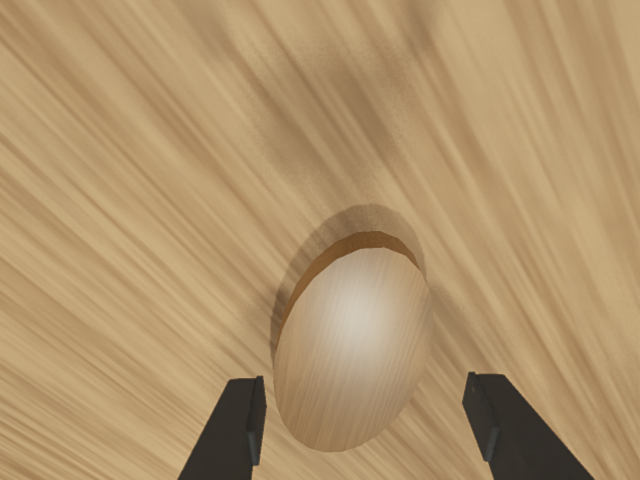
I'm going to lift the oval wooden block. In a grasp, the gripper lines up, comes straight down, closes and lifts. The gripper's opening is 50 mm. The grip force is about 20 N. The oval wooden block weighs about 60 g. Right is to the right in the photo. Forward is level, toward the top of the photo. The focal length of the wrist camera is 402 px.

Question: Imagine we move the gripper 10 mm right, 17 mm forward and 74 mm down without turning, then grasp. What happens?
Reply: The fingers miss it, and close on air.

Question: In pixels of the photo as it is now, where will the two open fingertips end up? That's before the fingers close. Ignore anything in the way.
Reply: (310, 209) and (437, 207)

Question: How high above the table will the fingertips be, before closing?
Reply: 5 mm
